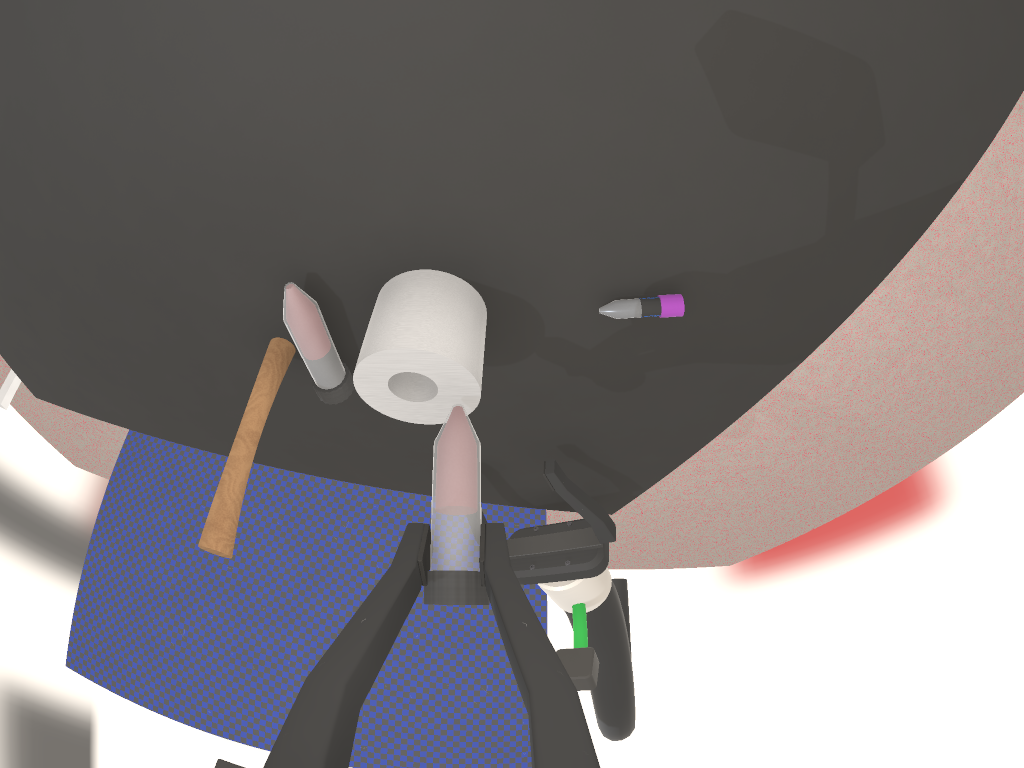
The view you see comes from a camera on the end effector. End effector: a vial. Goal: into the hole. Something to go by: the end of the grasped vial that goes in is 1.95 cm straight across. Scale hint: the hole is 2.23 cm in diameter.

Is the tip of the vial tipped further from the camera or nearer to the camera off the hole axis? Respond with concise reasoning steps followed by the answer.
If it were straight, the vial would be seen about 57° from end-on
It's seen about 63° from end-on
Its back end leans 63 - 57 = 6° further from the camera, so its tip points nearer to the camera
=> Nearer
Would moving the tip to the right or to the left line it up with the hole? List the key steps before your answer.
Tip at (458, 406), hole at (412, 387)
Gap along the axis ≈ 5.0 mm
Pushed straight in, it lands at (459, 397)
Its miss has a component of 47.2 px to the right
Scale that way ≈ 2.29 px/mm
Offset = 47.2 / 2.29 = 20.6 mm
=> Left
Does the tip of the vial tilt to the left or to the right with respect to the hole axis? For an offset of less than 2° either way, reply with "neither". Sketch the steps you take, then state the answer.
Tip at (458, 406)
50 mm back along its center line: (456, 521)
If it were straight, that would be at (447, 517)
The difference has a component of 9.9 px to the right
At about 2.61 px/mm, that's 9.9 / 2.61 = 3.8 mm
Its back end leans asin(3.8 / 50) = 4° that way, so its tip points to the left
=> Left
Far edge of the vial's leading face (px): (457, 409)
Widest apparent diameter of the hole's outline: 51 px
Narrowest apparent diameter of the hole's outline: 29 px
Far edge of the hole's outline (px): (412, 401)
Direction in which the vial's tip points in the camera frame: [-0.03, -0.87, 0.50]
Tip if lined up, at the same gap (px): (411, 397)
